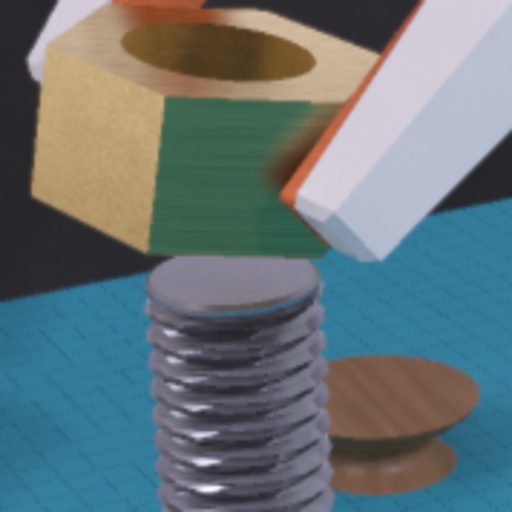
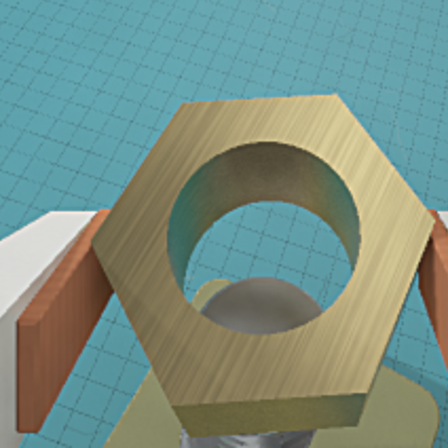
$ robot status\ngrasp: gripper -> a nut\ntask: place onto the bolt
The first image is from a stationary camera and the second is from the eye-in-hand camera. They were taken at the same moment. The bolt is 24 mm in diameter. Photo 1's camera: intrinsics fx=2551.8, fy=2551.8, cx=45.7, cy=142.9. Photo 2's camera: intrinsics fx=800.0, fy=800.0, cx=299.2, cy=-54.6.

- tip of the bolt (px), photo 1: [232, 274]
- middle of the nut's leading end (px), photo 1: [200, 201]
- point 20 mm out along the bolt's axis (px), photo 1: [223, 129]
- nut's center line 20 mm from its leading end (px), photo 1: [217, 54]
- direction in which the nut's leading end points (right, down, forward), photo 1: [-0.09, 0.94, 0.32]
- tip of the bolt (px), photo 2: [263, 348]
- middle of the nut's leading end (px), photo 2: [268, 282]
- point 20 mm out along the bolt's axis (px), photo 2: [276, 289]
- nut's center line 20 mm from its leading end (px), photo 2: [264, 231]
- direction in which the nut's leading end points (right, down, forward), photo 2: [0.00, 0.65, 0.76]
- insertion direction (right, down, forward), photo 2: [-0.12, 0.73, 0.67]
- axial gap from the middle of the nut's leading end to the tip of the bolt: 12 mm
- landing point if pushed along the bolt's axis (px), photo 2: [261, 315]
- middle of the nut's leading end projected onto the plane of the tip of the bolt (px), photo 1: [205, 285]
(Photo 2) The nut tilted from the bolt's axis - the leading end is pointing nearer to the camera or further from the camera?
further
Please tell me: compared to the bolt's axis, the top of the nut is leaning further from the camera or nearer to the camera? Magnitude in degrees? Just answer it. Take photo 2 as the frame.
nearer, 8.4°
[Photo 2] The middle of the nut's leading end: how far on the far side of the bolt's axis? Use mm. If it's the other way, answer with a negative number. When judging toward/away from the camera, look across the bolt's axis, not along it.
5
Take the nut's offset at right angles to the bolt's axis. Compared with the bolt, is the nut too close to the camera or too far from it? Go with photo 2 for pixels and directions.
Too far
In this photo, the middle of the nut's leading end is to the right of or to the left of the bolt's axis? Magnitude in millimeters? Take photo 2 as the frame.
left, 1 mm
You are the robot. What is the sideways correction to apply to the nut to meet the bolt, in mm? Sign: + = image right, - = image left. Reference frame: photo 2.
+1 mm
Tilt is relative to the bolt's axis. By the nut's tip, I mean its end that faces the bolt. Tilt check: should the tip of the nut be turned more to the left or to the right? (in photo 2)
left
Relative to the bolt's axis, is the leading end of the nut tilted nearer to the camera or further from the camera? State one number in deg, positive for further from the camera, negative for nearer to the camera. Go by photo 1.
0.9
